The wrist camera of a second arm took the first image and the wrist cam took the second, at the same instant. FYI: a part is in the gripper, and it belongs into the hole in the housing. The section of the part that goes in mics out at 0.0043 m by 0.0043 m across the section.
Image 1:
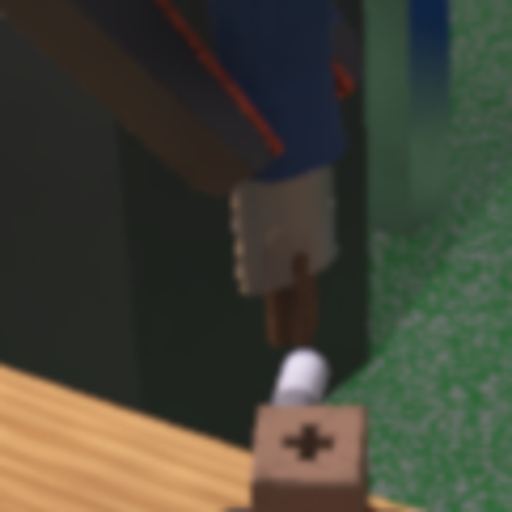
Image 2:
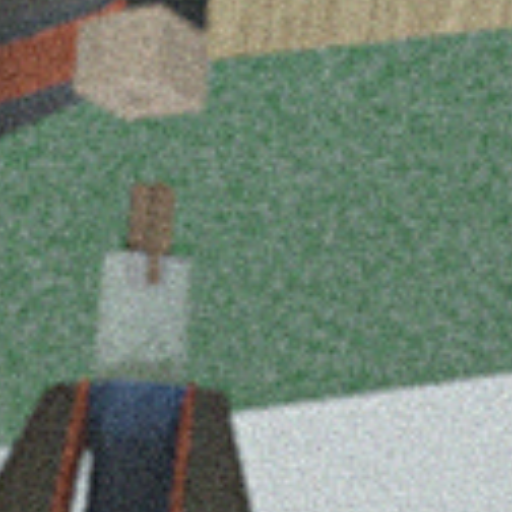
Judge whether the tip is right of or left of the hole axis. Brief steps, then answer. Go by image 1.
Tip at x=293, y=335, hole at x=309, y=442
Gap along the axis ≈ 9.8 mm
Pushed straight in, it lands at x=299, y=416
Its miss has a component of 8.5 px left
Scale that way ≈ 11.18 px/mm
Offset = 8.5 / 11.18 = 0.8 mm
Answer: Left

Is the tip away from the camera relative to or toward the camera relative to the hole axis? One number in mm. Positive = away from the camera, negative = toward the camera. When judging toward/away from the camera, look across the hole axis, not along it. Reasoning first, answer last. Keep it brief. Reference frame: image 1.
Image 1: tip at x=293, y=335, hole at x=309, y=442
Image 2: tip at x=153, y=186, hole at x=139, y=102
Let g be the gap along the axis, d the offset away from image 1's camera, and s the offset to the right in image 1
s ≈ -0.8 mm
In image 1 it looks 9.3 mm out along the axis: 0.7 g + 0.71 d = 9.3
In image 2 it looks 8.4 mm out along the axis: 0.95 g - 0.21 d + 0.24 s = 8.4
Solving: g = 9.8 mm, d = 3.4 mm
Answer: 3.4

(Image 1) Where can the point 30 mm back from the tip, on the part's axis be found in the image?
x=273, y=38

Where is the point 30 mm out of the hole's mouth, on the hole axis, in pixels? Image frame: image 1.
x=291, y=169

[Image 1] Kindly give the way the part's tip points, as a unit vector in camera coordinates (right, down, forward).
[-0.02, 0.80, 0.60]

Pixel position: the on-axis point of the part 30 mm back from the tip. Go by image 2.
x=131, y=493

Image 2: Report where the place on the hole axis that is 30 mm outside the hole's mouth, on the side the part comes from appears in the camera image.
x=117, y=391

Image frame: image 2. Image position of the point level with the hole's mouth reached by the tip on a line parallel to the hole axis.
x=159, y=95
